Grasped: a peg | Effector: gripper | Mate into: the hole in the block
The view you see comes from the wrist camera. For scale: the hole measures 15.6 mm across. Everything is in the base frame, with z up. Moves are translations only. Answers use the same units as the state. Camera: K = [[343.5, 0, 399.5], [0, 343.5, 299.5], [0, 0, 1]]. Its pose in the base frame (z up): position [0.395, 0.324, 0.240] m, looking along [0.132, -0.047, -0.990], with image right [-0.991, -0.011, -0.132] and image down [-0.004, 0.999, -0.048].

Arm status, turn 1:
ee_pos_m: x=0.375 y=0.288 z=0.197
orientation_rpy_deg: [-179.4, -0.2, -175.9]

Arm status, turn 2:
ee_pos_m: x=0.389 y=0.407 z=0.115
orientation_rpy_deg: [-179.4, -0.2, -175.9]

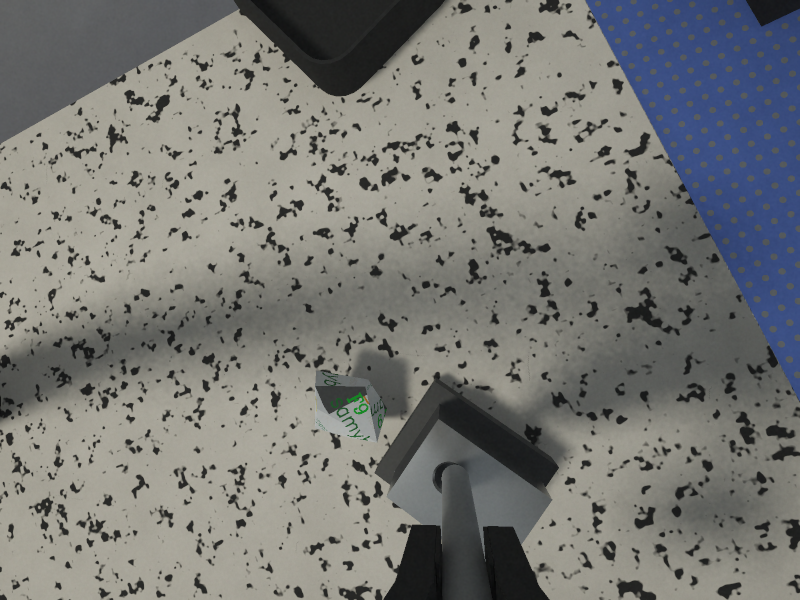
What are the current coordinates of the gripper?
x=0.389 y=0.407 z=0.115
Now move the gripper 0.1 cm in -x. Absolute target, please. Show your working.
Now at x=0.389 y=0.407 z=0.115
Move by x=-0.001 y=0.000 z=0.000
x: 0.389 - 0.001 = 0.388
y: 0.407 + 0.000 = 0.407
z: 0.115 + 0.000 = 0.115
So: x=0.388 y=0.407 z=0.115
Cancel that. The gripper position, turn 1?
x=0.375 y=0.288 z=0.197
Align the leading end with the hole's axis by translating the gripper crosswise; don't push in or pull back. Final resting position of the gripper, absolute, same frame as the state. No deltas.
x=0.392 y=0.407 z=0.115
